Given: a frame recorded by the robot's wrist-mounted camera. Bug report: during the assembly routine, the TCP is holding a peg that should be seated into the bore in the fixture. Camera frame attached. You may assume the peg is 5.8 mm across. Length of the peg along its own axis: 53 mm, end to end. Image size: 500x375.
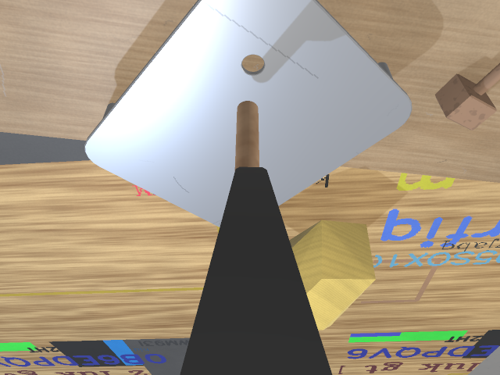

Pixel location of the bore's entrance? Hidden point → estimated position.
(253, 65)
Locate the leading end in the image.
(247, 109)
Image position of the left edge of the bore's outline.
(241, 65)
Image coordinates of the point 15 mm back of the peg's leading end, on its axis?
(247, 147)
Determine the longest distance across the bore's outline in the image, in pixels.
23
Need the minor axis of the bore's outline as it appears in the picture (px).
20
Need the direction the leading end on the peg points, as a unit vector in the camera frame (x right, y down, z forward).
[0.00, -0.75, 0.66]
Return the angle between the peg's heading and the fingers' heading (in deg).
0
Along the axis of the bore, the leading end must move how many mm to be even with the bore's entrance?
9 mm
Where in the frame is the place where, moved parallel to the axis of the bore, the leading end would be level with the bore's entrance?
(247, 89)
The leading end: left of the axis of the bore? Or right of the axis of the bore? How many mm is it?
1 mm left
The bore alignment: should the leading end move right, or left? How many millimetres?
1 mm right
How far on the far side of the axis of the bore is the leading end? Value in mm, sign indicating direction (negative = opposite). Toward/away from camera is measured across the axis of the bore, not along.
+8
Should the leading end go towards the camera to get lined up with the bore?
Yes
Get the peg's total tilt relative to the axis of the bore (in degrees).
0
